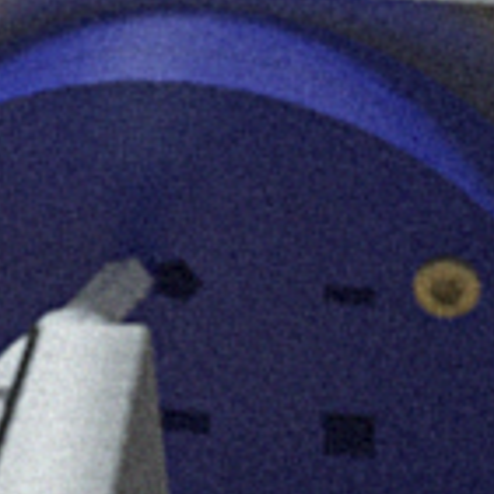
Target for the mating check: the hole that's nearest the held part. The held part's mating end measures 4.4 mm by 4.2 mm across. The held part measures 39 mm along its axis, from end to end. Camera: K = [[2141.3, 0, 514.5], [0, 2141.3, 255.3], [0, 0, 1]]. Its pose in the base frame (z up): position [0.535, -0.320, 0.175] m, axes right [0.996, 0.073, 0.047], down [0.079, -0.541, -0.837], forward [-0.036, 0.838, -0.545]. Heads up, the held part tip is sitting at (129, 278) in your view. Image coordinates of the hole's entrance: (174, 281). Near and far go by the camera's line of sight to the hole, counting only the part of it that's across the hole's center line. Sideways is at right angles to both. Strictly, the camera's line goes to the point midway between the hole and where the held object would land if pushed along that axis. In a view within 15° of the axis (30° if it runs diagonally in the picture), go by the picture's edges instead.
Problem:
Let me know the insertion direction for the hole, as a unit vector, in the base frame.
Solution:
[0.00, 1.00, 0.00]

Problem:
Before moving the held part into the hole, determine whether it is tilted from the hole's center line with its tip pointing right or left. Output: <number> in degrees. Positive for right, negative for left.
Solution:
10

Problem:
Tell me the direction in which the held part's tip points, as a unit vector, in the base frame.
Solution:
[0.12, 0.98, -0.18]

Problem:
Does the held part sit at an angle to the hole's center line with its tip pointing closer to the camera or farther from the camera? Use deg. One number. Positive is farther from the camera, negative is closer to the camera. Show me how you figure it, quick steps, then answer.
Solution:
Tip at (129, 278)
10 mm back along its center line: (89, 323)
If it were straight, that would be at (103, 343)
The difference has a component of 11.9 px closer to the camera
At about 9.26 px/mm, that's 11.9 / 9.26 = 1.3 mm
Its back end leans asin(1.3 / 10) = 7° that way, so its tip points farther from the camera
So: 7

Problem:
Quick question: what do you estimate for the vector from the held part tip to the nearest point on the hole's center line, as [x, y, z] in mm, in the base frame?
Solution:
[4.0, 0.0, -0.4]

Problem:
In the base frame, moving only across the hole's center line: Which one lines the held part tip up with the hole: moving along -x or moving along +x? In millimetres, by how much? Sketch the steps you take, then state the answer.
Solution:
Move right ≈ 3.9 mm, along [0.94, 0.00, -0.34]
Move farther from the camera ≈ -1.0 mm, along [-0.34, 0.00, -0.94]
x: 3.9 × 0.94 + -1.0 × -0.34 = 4.0 mm
So: +x, 4.0 mm
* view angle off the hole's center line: 36°

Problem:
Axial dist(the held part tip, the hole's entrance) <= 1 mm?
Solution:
yes
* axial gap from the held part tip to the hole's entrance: 0.7 mm
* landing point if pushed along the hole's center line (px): (131, 274)
